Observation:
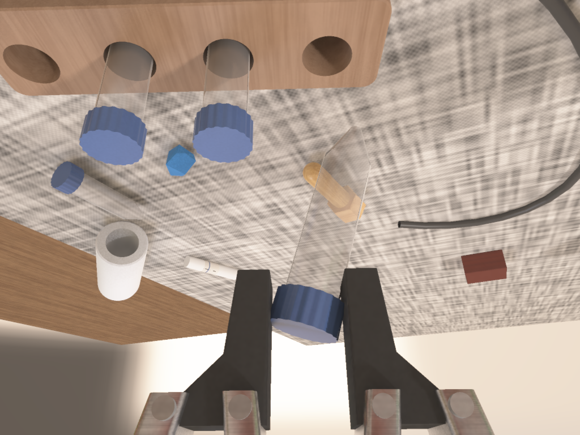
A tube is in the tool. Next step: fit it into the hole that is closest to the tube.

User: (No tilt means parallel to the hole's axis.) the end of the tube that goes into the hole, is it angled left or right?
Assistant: right

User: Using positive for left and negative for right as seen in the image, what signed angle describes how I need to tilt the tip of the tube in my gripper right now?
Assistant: 17°

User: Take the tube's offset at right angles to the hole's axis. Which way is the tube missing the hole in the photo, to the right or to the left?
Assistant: It's missing it to the right.

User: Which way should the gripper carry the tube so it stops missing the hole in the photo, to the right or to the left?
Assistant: It should carry it to the left.

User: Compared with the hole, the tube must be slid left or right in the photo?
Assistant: Left

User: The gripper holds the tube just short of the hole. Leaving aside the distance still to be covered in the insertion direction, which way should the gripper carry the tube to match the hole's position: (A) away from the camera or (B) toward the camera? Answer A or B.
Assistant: B

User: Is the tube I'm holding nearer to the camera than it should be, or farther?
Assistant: It's farther than it should be.

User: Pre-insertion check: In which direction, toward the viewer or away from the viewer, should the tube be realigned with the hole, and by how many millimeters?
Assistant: Toward the viewer, 4 mm
